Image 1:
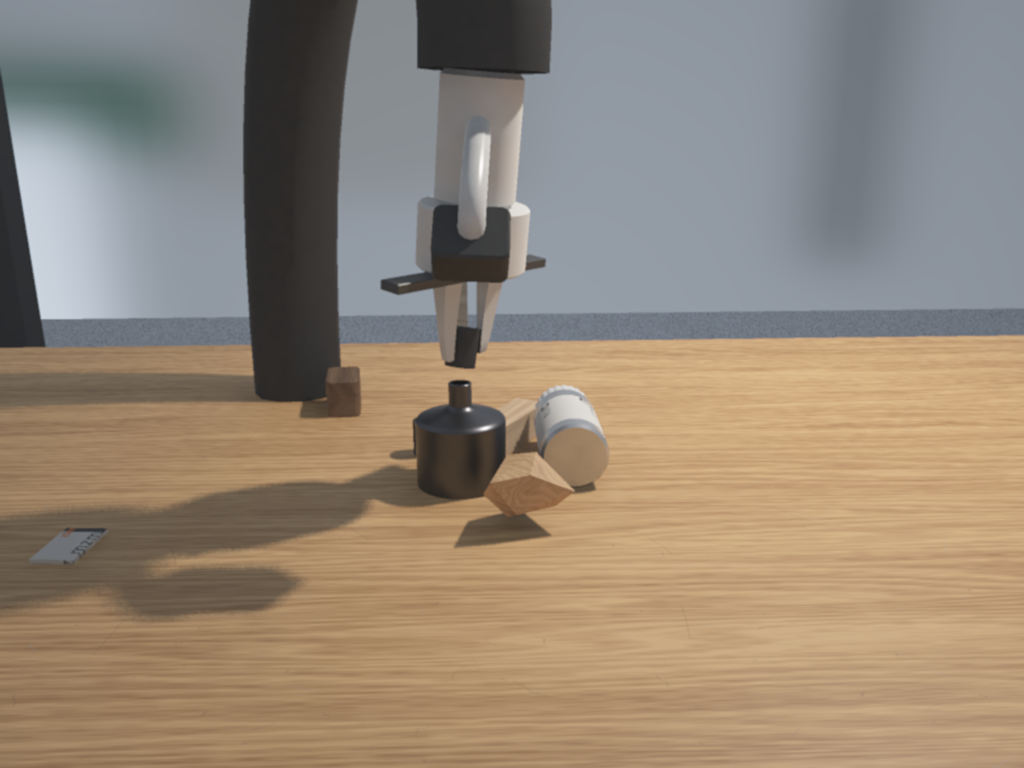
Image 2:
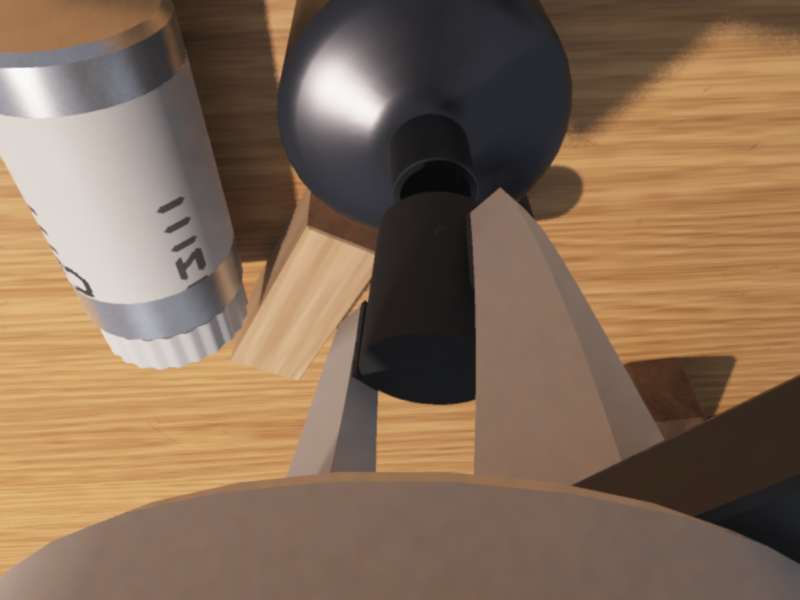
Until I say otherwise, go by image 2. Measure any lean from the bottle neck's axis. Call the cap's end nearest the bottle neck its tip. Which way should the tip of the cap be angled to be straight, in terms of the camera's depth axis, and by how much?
Away from the camera, 8°
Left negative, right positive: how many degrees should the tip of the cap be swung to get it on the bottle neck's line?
-9°
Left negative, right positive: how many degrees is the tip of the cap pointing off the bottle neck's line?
9°
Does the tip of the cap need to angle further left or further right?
Further left
